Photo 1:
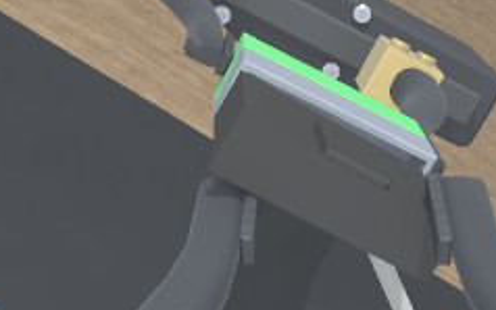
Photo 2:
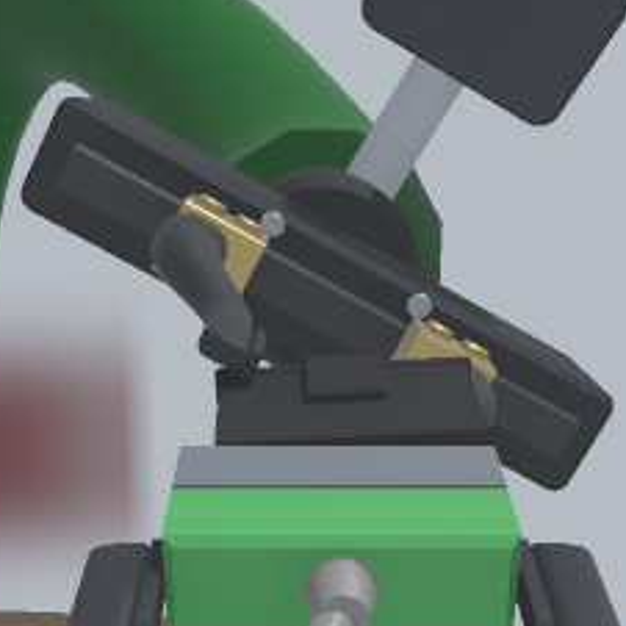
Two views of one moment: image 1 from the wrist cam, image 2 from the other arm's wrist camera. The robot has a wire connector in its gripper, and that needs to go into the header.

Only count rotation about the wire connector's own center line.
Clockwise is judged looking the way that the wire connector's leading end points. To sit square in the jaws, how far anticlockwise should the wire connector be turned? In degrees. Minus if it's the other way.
30.7

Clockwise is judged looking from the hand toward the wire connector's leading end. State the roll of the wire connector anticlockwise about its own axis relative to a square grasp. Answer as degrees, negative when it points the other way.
-30.7

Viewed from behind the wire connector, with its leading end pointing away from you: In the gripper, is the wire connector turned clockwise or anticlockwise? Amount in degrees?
Clockwise, 30.7°

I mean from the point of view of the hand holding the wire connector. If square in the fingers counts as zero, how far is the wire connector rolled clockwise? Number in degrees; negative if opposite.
30.7

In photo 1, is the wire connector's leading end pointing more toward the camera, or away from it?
Away
